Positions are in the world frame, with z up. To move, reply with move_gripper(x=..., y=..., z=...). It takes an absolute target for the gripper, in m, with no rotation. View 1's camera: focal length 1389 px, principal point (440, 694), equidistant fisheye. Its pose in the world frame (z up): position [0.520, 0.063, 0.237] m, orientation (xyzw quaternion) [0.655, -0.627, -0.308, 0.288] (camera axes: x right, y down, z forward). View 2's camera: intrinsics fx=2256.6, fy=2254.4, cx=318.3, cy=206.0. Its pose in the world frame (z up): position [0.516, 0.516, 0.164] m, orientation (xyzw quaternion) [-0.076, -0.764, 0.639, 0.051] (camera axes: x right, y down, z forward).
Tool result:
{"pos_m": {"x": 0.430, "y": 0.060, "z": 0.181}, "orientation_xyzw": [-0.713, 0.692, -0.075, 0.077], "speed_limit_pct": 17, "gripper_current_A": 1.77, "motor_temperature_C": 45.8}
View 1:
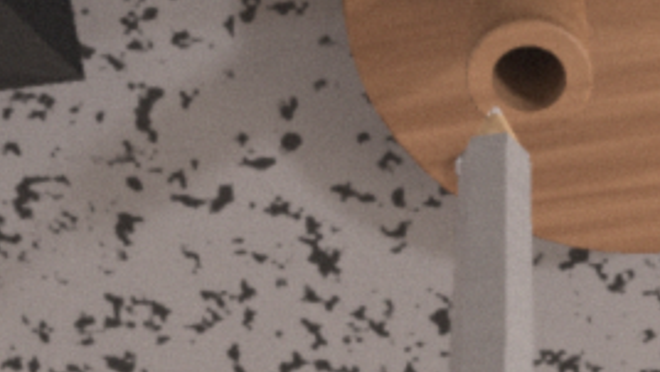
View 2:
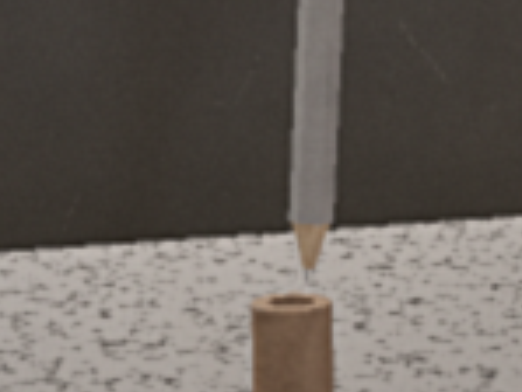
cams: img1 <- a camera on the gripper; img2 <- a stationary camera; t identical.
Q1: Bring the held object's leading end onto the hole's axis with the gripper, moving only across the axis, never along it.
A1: move_gripper(x=0.433, y=0.056, z=0.181)
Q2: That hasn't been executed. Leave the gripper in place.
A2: move_gripper(x=0.430, y=0.060, z=0.181)
